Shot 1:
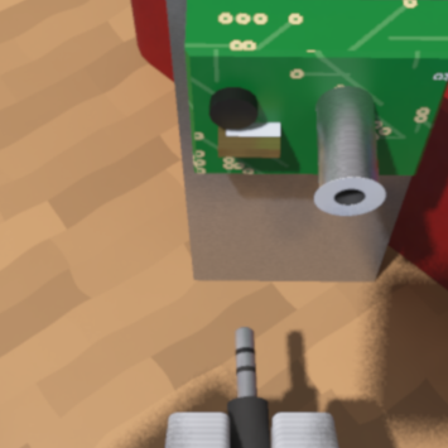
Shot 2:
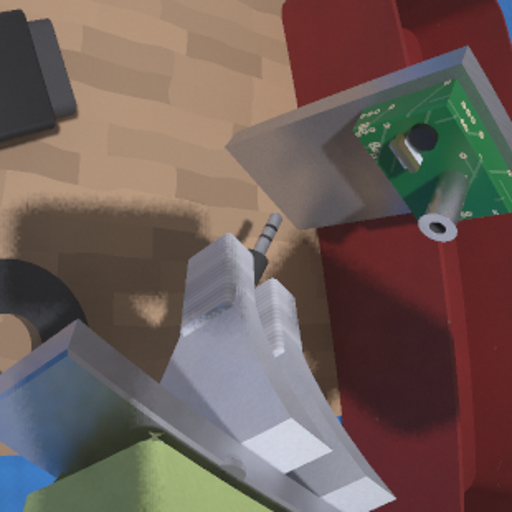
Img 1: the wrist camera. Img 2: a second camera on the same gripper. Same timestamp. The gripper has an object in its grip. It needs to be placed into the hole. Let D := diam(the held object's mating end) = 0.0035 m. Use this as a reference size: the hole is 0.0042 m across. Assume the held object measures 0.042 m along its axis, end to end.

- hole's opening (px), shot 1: (349, 197)
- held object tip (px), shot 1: (244, 329)
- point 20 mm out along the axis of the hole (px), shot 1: (356, 337)
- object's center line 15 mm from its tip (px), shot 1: (247, 409)
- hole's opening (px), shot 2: (437, 227)
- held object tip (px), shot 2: (277, 215)
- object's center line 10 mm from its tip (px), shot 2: (262, 245)
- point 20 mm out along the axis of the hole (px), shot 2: (409, 299)
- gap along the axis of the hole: 1.3 mm
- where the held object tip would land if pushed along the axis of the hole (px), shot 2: (279, 212)
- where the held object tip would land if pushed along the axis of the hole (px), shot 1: (244, 323)
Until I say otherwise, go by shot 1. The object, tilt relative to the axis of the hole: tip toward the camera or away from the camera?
away
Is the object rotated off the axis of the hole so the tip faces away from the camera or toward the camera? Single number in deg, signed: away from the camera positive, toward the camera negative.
2.5
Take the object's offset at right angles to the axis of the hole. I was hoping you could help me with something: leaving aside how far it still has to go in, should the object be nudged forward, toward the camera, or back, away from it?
forward
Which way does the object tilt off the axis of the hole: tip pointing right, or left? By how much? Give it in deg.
2.9° left
